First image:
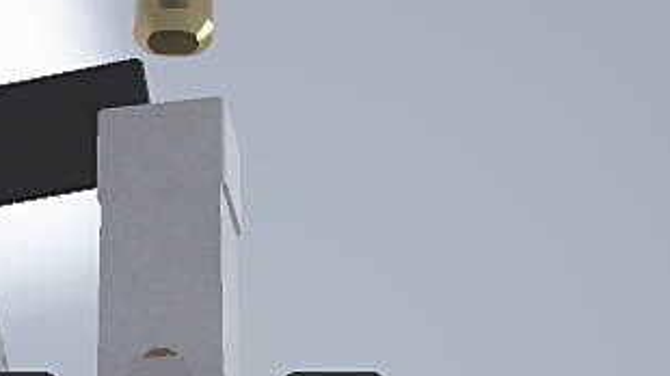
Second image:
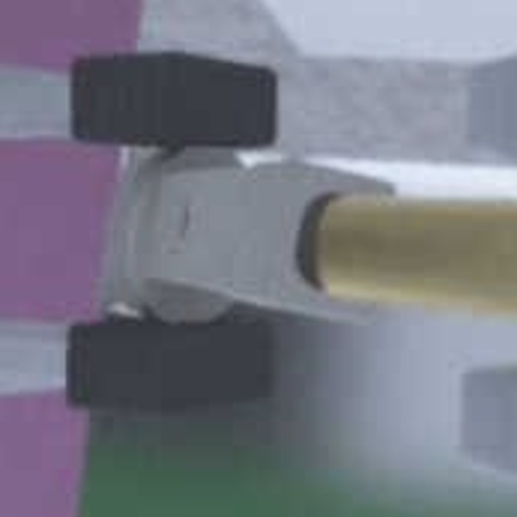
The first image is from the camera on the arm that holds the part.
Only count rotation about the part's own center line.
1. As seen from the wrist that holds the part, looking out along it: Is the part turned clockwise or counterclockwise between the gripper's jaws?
Counterclockwise
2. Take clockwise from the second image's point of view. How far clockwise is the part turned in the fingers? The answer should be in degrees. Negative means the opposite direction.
11
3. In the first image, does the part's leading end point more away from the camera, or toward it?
Away
